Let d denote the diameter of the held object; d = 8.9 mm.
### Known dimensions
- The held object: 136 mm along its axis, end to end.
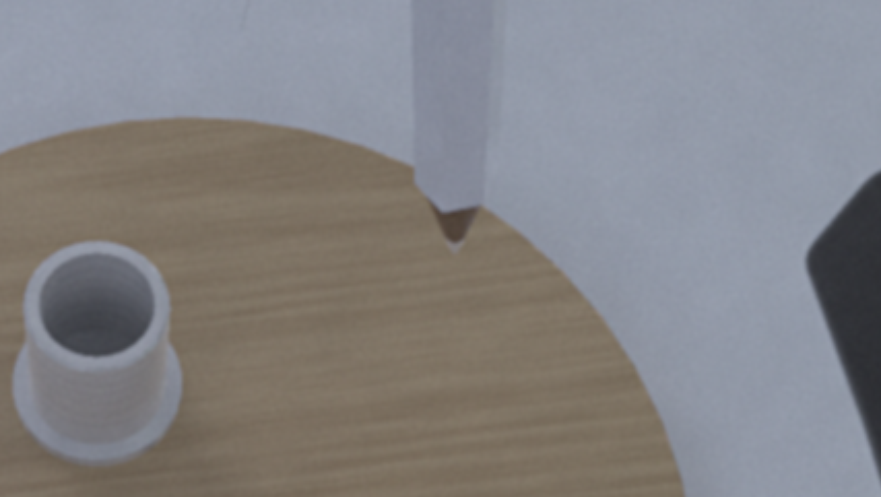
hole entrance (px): [96, 304]
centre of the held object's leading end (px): [454, 249]
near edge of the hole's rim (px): [87, 356]
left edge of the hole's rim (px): [39, 296]
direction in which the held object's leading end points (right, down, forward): [0.11, 0.33, 0.94]
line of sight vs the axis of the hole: 27°
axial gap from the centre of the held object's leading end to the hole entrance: 9.6 mm
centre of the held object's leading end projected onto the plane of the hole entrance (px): [443, 288]
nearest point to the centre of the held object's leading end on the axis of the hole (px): [96, 266]
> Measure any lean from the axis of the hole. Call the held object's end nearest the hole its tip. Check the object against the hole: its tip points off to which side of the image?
Right
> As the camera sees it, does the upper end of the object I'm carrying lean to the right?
No
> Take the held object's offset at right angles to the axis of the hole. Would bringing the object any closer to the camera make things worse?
No
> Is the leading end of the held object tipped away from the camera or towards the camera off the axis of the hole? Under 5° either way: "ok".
away
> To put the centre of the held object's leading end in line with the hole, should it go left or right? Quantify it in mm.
39.8 mm left
